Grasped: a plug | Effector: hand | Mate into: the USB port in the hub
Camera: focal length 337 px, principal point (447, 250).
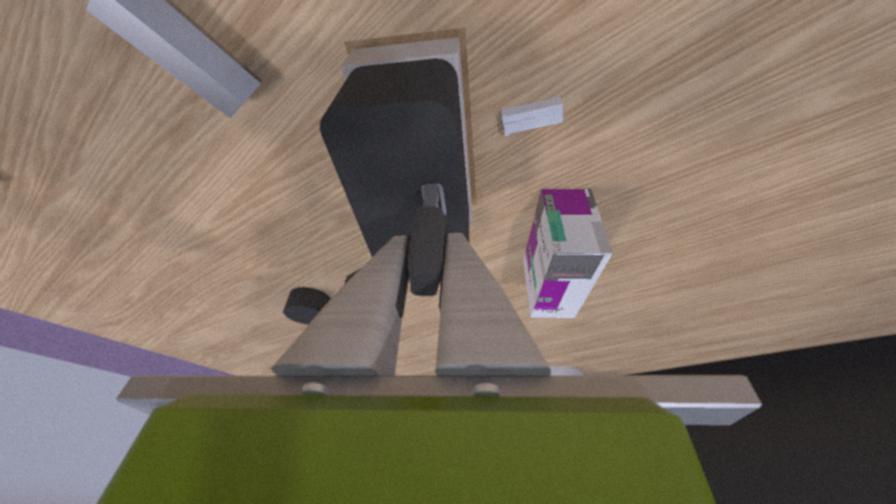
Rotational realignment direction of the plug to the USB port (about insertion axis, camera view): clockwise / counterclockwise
counterclockwise
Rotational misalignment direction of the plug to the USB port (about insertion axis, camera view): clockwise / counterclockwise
clockwise
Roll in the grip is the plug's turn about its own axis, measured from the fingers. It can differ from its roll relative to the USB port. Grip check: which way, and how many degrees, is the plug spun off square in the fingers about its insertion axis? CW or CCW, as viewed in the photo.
CW 9.0°
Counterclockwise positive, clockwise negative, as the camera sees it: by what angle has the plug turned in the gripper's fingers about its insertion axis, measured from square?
-9.0°
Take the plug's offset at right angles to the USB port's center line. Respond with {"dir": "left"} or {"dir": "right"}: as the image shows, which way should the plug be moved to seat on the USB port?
{"dir": "right"}
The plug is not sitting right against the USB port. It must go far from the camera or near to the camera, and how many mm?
Far from the camera, by 3.8 mm.
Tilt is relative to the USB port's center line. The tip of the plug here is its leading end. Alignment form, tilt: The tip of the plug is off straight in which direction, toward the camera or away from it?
The tip is off straight by 2.4° toward the camera.
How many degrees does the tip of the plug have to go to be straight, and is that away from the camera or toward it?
2.4°, away from the camera
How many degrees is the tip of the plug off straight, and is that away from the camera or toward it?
2.4°, toward the camera
